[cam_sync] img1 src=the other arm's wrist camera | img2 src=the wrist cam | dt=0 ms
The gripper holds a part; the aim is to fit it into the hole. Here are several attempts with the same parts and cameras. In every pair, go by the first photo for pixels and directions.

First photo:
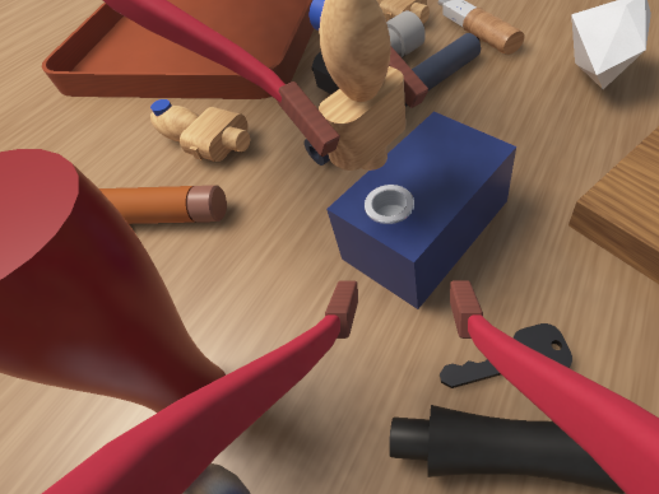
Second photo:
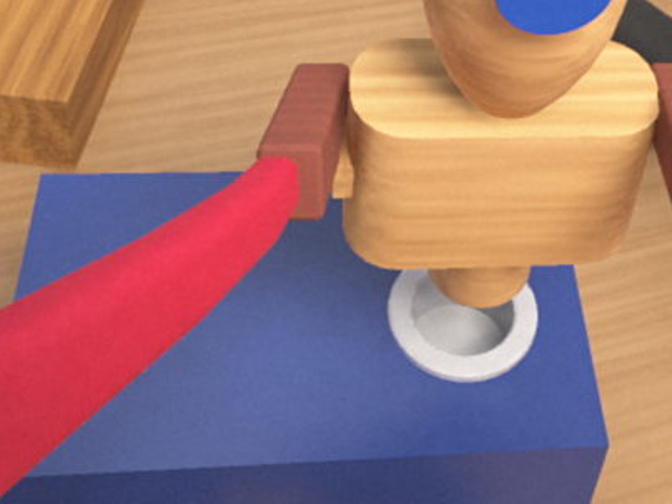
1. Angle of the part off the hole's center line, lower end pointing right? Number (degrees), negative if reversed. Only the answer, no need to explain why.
-1

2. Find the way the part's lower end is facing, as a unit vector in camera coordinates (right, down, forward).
[0.04, 0.61, 0.79]

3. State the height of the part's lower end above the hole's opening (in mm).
19

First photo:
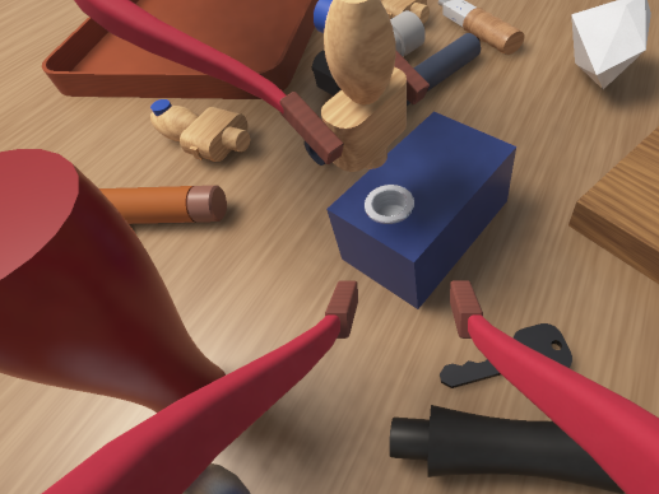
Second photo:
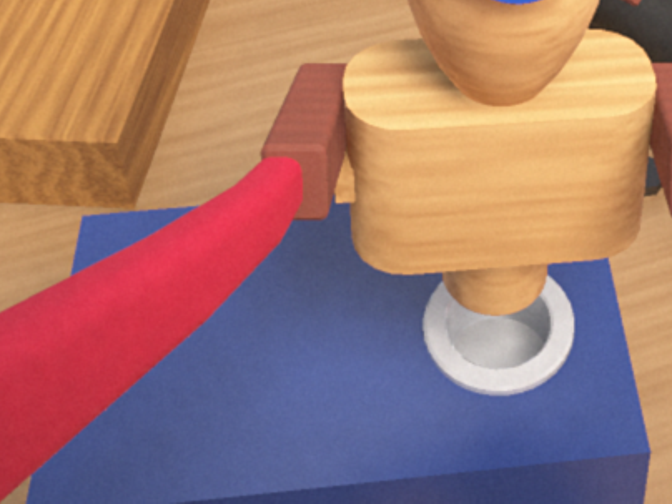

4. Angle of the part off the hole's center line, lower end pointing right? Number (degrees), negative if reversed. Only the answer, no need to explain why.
-3

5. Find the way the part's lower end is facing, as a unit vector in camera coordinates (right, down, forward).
[0.01, 0.55, 0.84]

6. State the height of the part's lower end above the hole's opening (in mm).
19

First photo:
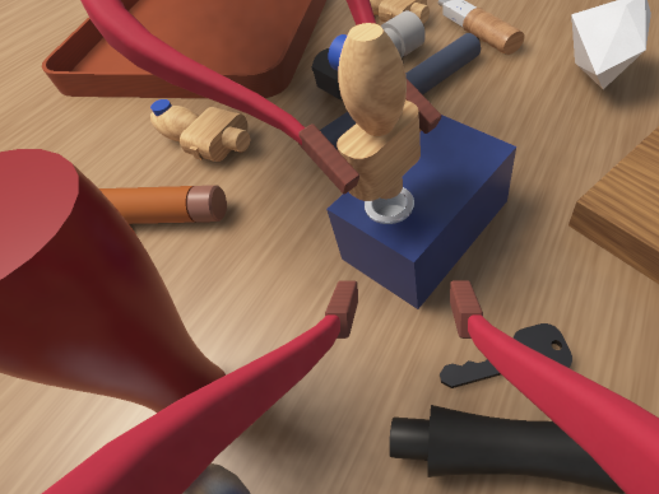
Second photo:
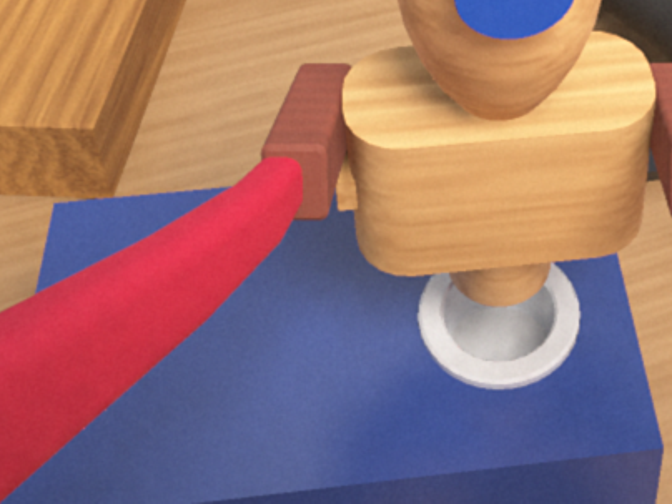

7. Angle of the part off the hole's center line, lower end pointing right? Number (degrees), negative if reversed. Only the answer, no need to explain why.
0

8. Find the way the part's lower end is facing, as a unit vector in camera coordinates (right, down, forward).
[0.06, 0.62, 0.78]

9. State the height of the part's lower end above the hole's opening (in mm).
9

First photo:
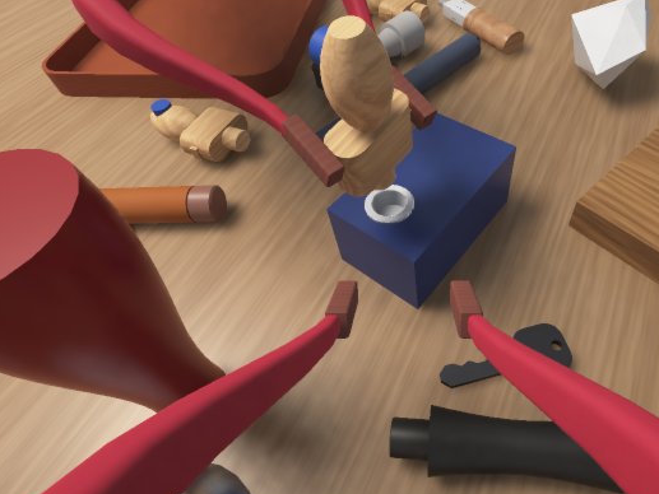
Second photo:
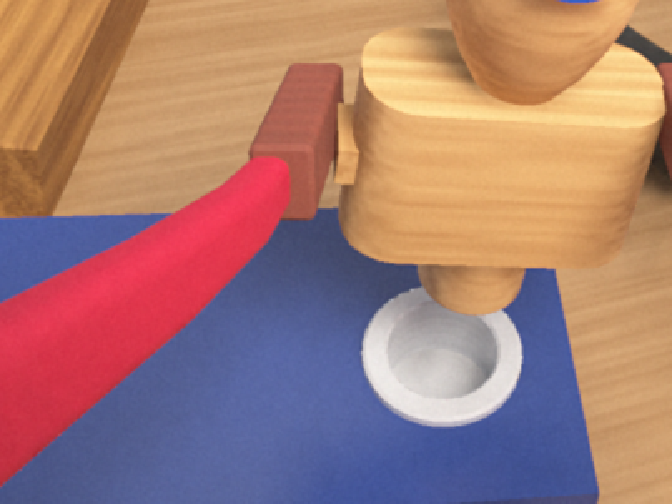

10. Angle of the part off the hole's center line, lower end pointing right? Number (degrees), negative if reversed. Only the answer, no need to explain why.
2

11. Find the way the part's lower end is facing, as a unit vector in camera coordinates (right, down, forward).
[0.09, 0.53, 0.85]

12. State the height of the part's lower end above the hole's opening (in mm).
15

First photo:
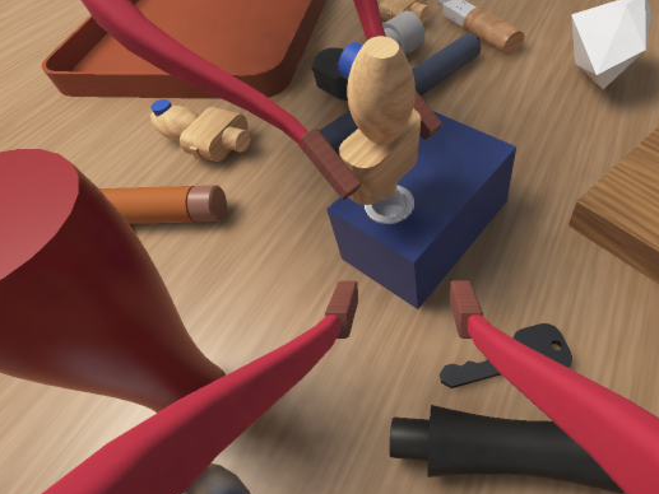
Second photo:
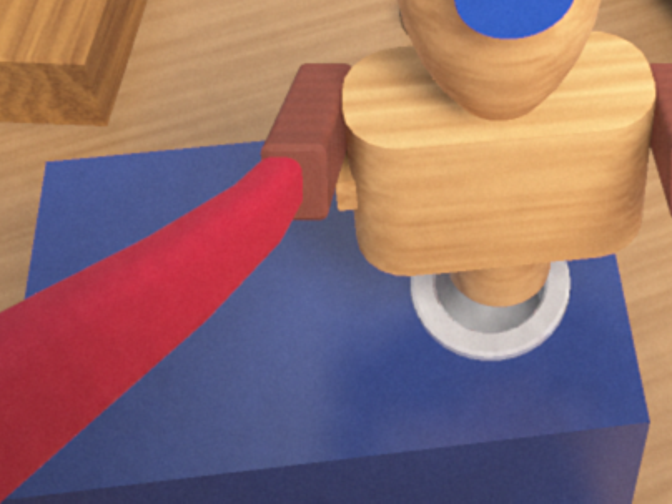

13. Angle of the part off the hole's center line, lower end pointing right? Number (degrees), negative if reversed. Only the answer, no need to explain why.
-5

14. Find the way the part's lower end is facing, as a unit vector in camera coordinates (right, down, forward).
[-0.04, 0.54, 0.84]

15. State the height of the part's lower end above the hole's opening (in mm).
7

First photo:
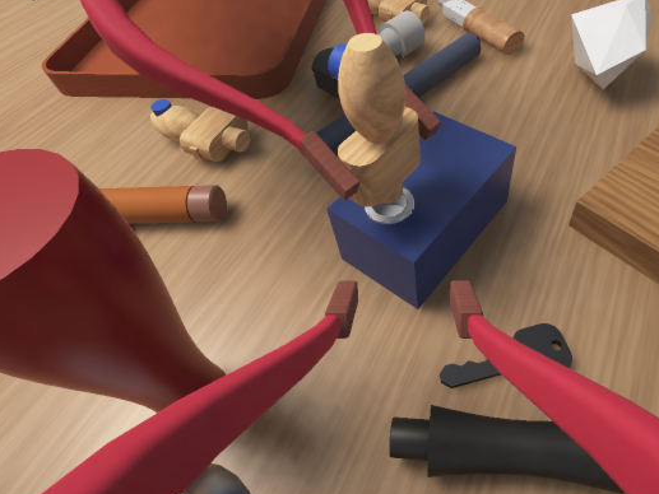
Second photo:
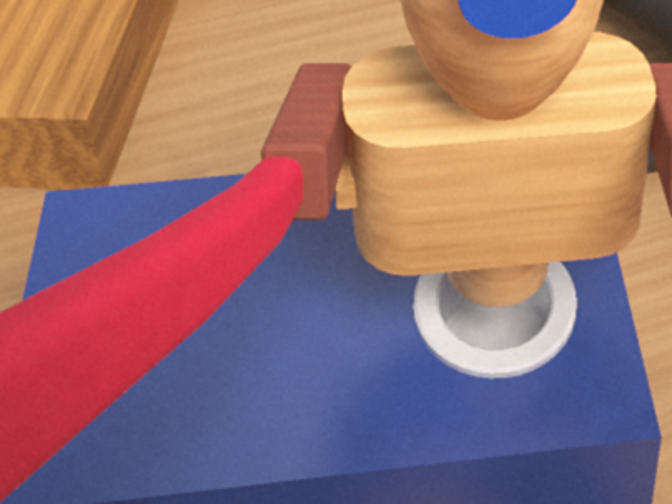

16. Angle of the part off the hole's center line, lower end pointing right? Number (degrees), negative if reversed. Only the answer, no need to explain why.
1

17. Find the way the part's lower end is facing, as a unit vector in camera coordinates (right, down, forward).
[0.07, 0.61, 0.79]

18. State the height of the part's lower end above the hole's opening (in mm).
6
